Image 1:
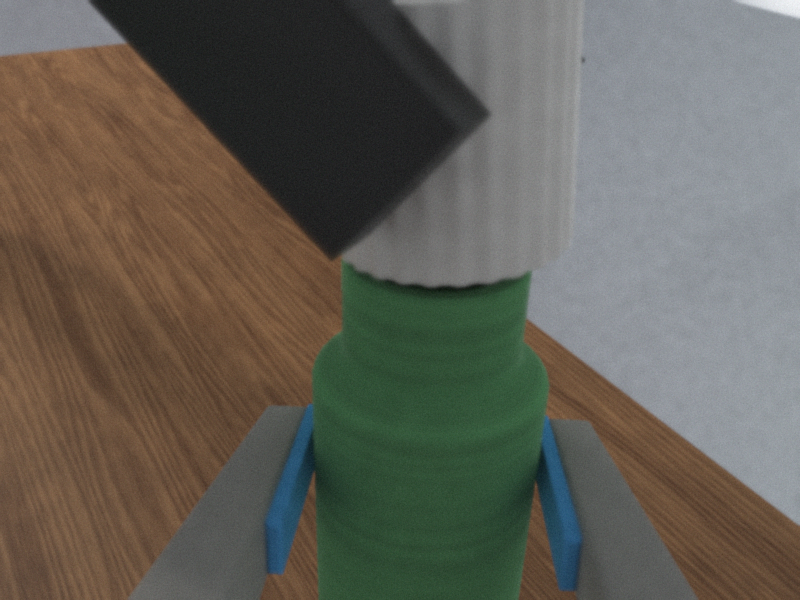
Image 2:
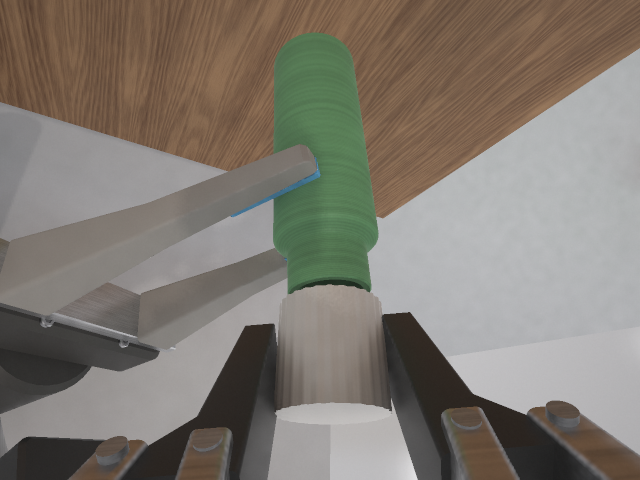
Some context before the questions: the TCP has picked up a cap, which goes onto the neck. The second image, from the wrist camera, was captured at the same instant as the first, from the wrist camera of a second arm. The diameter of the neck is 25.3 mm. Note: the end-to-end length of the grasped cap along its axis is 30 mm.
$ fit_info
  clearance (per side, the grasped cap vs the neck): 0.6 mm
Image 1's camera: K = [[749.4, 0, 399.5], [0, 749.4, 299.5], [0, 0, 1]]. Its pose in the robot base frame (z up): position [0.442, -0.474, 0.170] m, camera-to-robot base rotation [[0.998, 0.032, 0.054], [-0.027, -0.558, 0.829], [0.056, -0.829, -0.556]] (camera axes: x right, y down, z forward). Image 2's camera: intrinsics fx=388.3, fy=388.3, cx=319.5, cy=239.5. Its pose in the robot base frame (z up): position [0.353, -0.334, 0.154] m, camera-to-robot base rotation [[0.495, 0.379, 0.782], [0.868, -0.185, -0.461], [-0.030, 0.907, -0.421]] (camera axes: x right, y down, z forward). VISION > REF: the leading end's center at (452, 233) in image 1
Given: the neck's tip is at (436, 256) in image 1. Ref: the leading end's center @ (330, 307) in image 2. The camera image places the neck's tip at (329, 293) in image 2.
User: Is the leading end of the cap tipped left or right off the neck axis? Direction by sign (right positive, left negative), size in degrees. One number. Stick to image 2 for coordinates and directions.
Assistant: 3
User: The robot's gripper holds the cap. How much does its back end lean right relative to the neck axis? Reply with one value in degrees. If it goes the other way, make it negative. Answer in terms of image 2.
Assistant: -3
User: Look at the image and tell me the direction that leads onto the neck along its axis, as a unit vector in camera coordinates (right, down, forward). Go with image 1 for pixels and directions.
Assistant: [-0.03, 0.89, 0.46]
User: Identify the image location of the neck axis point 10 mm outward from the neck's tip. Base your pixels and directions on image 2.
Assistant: (332, 326)
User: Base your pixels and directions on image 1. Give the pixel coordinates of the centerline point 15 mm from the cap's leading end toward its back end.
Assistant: (448, 117)
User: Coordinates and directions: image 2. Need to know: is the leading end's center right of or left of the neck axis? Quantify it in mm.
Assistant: 0.1 mm left
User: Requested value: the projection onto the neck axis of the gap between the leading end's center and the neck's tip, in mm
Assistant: 3.9
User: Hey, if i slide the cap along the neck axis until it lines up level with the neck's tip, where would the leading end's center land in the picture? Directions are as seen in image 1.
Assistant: (450, 260)
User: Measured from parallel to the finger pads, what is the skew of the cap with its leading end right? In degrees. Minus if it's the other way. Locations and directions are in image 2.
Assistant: 4
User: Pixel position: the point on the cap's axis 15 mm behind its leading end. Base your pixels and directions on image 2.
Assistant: (331, 357)
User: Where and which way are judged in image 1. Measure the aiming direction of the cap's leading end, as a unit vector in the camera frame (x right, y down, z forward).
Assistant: [0.07, 0.88, 0.47]
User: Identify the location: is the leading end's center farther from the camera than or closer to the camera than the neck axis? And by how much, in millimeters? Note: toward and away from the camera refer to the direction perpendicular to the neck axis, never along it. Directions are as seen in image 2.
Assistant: 2.1 mm farther
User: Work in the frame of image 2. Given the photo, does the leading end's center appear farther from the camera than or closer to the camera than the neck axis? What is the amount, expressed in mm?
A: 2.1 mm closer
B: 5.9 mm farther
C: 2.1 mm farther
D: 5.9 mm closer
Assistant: C
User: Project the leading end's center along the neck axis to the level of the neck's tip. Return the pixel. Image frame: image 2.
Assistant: (329, 295)
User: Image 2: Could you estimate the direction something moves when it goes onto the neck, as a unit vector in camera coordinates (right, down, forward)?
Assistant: [-0.05, -0.87, 0.49]
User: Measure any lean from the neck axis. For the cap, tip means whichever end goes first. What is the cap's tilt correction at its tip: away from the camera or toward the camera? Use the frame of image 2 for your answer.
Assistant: The tip needs 5° toward the camera.
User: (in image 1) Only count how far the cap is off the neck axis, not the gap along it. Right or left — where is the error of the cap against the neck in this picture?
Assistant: Right
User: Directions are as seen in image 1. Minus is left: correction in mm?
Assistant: -1.9 mm
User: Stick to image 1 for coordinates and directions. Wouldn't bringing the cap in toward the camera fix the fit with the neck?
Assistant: No
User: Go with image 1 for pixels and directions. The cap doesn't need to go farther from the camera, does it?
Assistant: Yes, it does.
